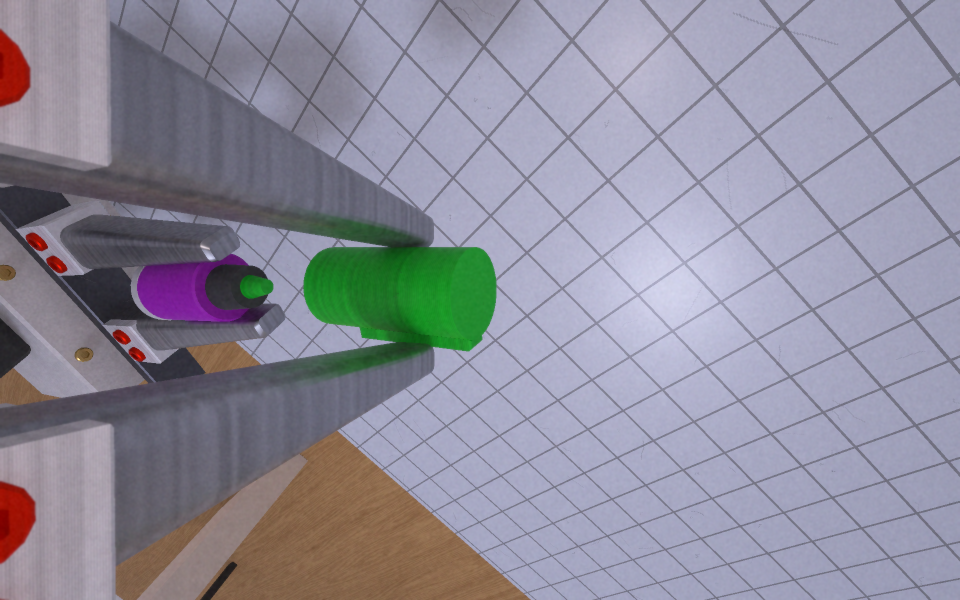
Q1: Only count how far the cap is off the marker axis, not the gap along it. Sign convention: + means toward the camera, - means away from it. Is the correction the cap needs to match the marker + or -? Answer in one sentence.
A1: The correction is -.
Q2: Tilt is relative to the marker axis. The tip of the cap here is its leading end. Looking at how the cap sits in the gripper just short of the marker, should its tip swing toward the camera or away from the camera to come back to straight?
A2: Its tip should swing 3° toward the camera.
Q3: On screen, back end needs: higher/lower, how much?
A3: Higher, 3°
